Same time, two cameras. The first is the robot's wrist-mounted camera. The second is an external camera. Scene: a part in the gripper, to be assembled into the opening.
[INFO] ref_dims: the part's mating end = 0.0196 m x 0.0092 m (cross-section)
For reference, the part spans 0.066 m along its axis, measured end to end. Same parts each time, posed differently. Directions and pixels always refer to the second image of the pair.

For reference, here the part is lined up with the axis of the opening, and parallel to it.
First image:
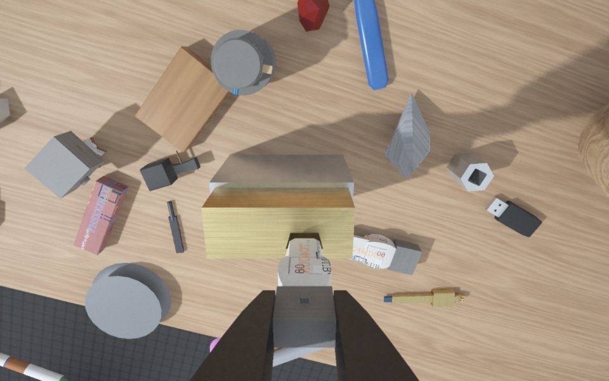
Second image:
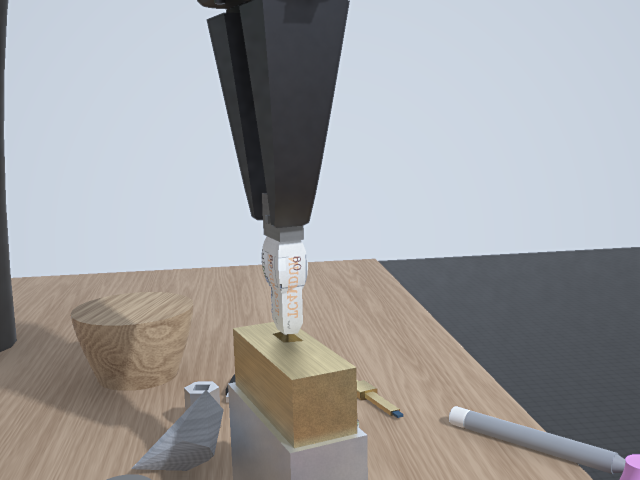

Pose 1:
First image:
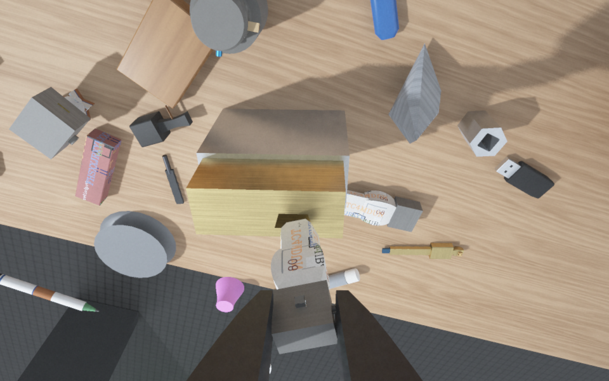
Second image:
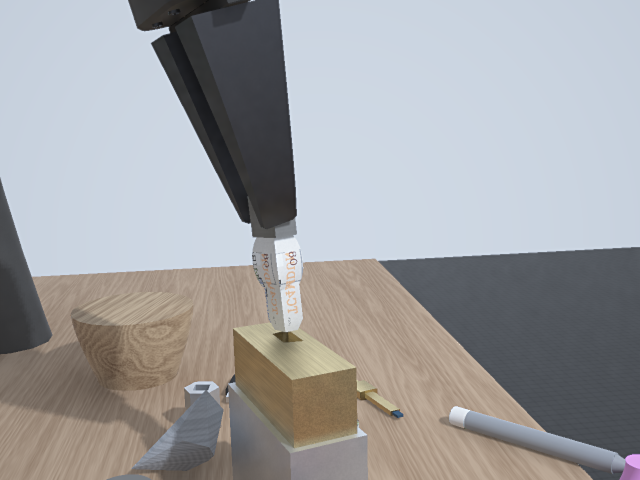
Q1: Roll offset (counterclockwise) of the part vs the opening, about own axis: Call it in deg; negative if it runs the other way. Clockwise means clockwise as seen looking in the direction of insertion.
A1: 11
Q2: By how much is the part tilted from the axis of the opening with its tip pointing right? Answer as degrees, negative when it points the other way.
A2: 5
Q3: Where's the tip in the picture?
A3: (285, 329)
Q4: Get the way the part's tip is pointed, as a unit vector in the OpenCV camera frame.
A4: [0.11, 0.99, 0.10]

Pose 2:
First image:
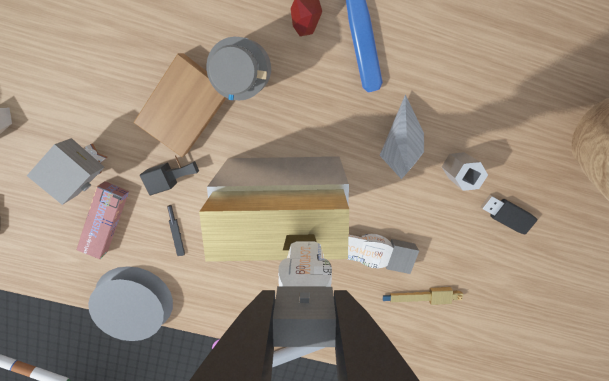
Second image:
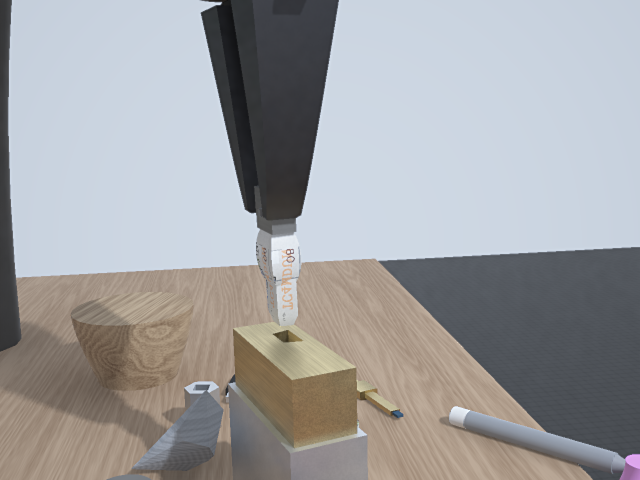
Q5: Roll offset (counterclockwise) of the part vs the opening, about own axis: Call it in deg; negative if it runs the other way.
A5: -1
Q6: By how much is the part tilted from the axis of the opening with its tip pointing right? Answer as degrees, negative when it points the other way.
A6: 2
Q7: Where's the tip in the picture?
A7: (282, 322)
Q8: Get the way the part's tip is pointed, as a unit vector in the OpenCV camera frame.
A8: [0.05, 0.98, 0.21]

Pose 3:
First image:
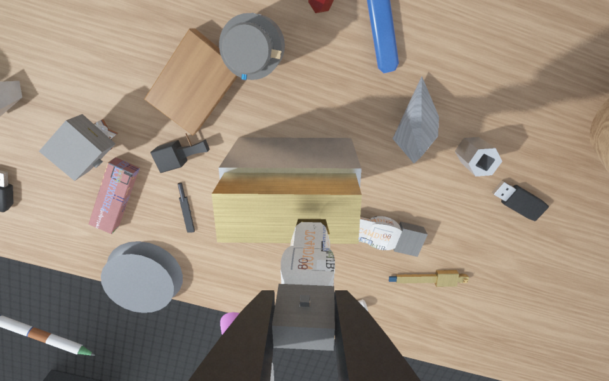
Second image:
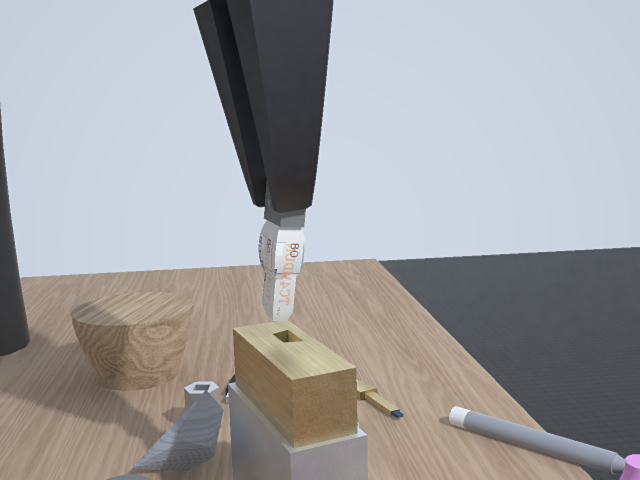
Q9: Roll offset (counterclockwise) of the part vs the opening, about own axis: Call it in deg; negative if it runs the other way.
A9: 0
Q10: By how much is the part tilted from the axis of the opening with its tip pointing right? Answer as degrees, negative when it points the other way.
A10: -7
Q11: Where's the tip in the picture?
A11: (275, 317)
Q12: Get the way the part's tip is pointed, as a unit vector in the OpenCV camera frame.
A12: [-0.09, 0.98, 0.17]

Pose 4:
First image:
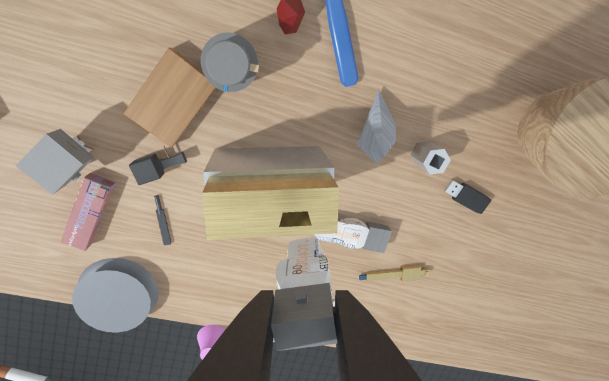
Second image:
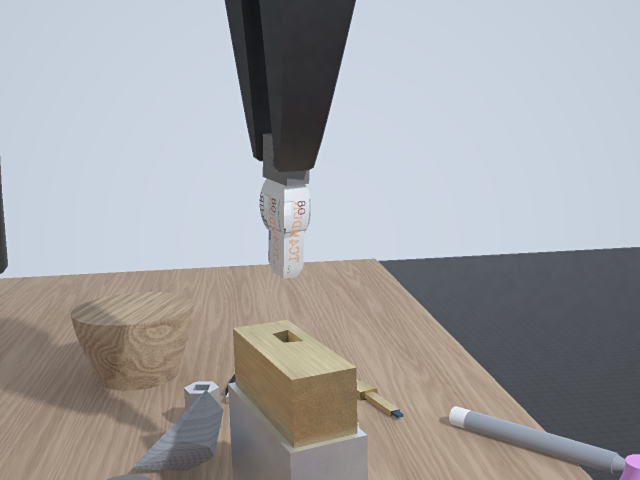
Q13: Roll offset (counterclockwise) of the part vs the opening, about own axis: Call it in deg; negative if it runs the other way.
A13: 9
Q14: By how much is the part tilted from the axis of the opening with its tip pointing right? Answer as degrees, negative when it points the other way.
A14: -3
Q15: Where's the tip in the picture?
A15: (283, 274)
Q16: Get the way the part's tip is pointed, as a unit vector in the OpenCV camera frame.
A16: [-0.03, 0.96, 0.29]

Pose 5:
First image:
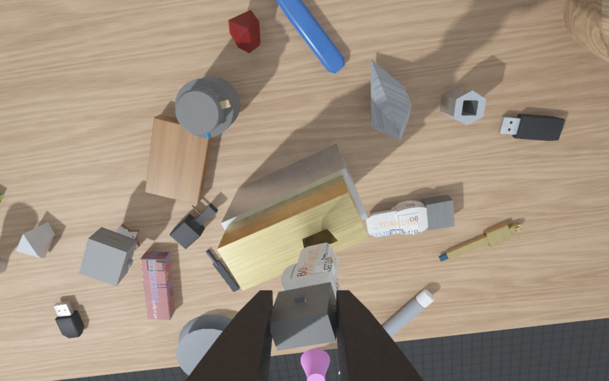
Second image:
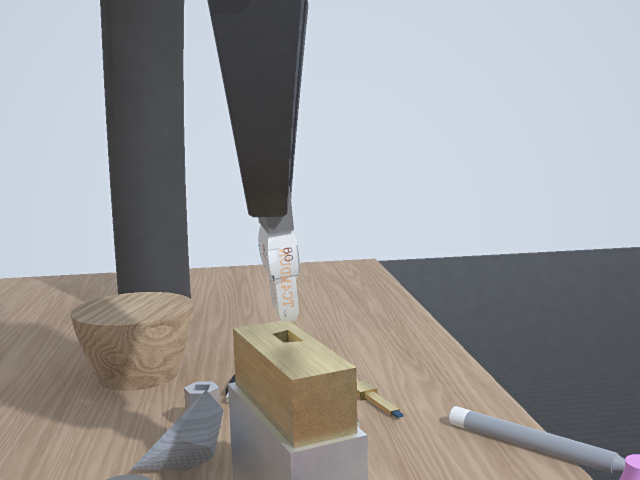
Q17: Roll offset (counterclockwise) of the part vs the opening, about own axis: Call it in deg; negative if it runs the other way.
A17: -9
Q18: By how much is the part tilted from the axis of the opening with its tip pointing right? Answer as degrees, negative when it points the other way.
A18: 4
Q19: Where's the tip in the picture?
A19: (286, 317)
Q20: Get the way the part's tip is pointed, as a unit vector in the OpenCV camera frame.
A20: [0.09, 0.95, 0.31]
